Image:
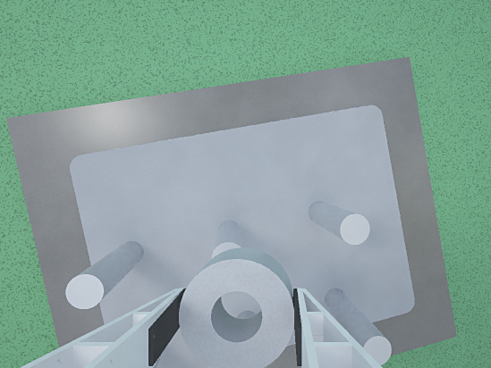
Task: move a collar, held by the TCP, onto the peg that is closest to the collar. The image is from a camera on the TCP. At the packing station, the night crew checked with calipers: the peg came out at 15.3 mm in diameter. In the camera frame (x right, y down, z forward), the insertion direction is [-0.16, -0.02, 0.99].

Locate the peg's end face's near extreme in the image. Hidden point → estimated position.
[227, 242]

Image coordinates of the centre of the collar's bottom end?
[243, 297]

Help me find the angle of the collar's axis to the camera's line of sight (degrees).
21.0

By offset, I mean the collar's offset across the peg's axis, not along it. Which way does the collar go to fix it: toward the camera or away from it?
Toward the camera, 4.8 mm.

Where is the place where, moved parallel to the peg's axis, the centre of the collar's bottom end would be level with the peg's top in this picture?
[240, 268]

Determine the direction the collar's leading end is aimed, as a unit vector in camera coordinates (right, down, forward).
[0.00, 0.00, 1.00]

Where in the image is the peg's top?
[228, 258]

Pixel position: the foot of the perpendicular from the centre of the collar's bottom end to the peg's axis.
[227, 285]

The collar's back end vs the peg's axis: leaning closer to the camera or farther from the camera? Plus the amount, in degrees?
1.4° closer

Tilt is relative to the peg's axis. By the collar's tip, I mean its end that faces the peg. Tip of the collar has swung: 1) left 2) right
2

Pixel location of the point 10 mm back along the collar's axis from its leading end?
[239, 308]

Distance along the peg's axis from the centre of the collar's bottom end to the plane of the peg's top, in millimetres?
Unclear from nearly end-on: probably 29 to 46 mm. A side view would settle it.
